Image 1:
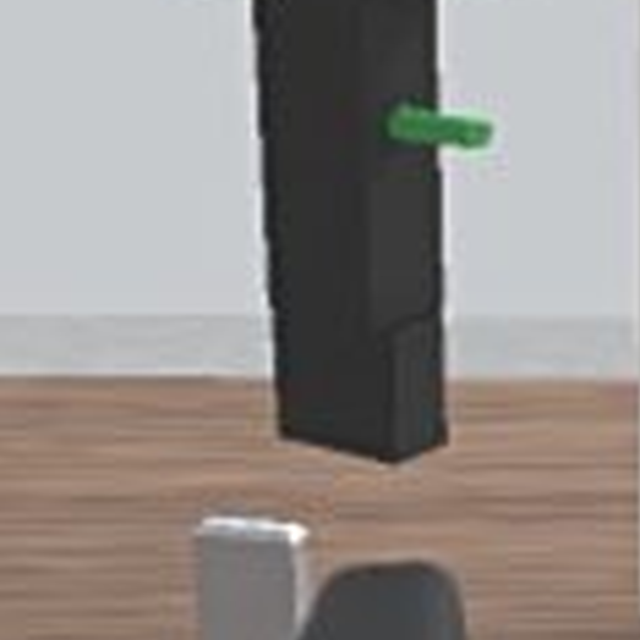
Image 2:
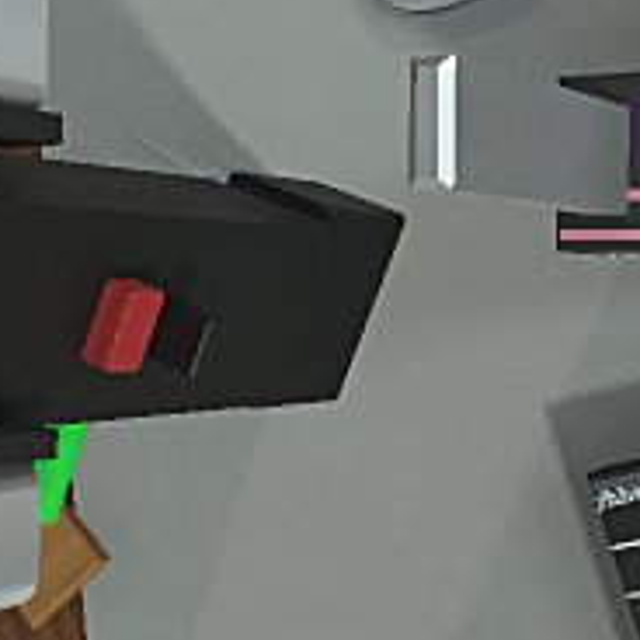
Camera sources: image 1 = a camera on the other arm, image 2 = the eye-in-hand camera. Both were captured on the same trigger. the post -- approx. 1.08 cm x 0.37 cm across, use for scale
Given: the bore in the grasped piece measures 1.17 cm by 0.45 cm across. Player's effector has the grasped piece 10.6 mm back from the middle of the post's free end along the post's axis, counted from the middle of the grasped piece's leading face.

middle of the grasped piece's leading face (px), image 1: [362, 442]
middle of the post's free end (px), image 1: [248, 523]
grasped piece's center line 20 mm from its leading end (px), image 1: [353, 236]
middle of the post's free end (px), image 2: [427, 122]
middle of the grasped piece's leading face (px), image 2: [326, 291]
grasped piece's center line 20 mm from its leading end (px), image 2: [195, 288]
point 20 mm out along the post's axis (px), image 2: [315, 98]
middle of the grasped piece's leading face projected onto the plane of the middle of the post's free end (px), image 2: [383, 291]
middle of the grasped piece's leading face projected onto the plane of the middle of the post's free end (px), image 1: [366, 547]

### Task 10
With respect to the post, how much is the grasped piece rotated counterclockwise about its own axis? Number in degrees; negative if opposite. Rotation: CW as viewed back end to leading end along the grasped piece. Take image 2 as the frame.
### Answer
-21

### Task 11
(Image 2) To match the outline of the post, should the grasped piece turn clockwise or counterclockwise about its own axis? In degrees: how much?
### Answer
21° counterclockwise

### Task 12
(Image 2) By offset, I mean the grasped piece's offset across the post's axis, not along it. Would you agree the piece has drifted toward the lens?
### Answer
No

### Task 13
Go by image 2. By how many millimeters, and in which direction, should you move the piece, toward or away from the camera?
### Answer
1.7 mm toward the camera

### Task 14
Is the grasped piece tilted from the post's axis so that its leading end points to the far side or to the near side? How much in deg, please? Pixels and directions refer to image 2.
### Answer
0°
